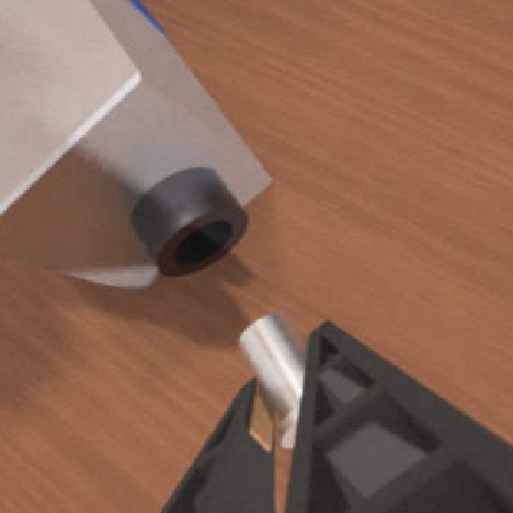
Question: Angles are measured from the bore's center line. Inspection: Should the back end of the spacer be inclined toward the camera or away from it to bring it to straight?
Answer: The back end should be inclined 10° away from the camera.
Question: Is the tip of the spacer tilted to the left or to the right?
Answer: The tip is tilted to the right.
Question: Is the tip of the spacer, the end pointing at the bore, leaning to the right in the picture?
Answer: Yes
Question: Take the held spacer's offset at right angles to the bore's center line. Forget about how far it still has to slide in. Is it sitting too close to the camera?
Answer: No
